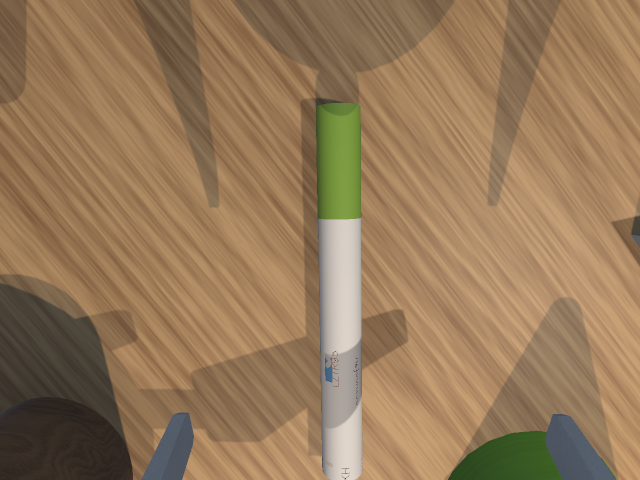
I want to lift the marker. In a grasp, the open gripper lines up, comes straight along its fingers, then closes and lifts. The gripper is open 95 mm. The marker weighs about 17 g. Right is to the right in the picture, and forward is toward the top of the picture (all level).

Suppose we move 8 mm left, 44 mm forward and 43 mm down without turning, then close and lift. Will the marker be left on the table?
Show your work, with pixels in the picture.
Open fingertips: (203, 242) and (471, 240)
Their height above the table: 16 mm
Way in: clear.
The fingers overlap it by 2 mm from their tips.
They meet a corner or a slope.
That's too steep for friction to hold.
Answer: Yes.

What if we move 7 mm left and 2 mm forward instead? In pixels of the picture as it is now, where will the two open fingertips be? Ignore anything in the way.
(163, 417) and (520, 418)

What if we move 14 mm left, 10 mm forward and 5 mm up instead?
(127, 397) and (503, 398)

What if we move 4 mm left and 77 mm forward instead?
(166, 132) and (552, 128)

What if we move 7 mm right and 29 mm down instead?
(238, 379) and (524, 380)

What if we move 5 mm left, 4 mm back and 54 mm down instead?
(223, 359) and (465, 360)

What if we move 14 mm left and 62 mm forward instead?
(126, 192) and (505, 189)
